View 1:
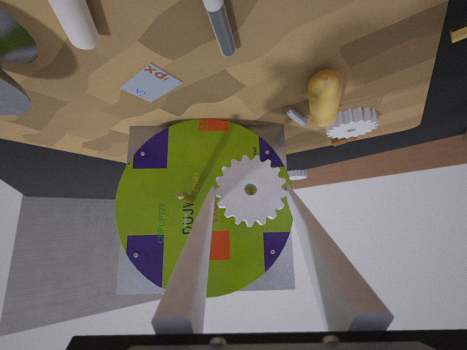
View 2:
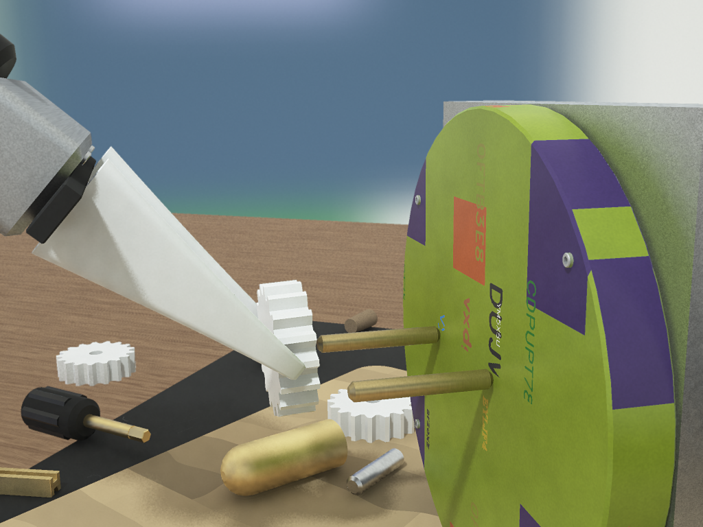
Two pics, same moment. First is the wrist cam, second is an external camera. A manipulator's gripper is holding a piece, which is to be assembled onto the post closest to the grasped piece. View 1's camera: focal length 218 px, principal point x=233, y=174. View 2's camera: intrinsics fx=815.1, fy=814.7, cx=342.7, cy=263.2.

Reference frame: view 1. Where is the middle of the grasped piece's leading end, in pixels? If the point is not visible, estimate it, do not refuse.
x=249, y=192
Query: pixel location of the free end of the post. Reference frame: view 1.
x=248, y=193
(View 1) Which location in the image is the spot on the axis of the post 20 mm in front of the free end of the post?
x=251, y=189
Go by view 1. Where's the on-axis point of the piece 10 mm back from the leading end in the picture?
x=250, y=190
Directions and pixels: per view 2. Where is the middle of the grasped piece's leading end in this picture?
x=304, y=345
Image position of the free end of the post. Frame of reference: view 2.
x=317, y=344
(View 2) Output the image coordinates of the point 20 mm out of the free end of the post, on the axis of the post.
x=266, y=348
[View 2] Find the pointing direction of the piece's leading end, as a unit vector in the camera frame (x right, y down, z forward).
[0.96, -0.11, 0.24]
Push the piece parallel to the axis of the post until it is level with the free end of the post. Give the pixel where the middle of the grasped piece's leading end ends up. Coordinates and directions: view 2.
x=317, y=344
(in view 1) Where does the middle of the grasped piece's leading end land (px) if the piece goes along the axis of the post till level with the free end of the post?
x=248, y=193
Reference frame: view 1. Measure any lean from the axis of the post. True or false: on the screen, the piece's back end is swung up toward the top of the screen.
True
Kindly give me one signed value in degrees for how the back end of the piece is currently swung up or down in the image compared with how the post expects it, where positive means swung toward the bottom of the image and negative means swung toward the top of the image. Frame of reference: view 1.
-2°
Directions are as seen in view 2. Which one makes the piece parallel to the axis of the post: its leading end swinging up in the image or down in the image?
down
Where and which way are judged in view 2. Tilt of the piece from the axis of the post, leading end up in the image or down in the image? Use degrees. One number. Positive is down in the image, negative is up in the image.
-3
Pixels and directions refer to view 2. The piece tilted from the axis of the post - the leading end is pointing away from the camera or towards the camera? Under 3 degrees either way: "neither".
neither
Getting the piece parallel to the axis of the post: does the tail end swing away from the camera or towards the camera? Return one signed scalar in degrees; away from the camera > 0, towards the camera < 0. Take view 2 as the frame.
1
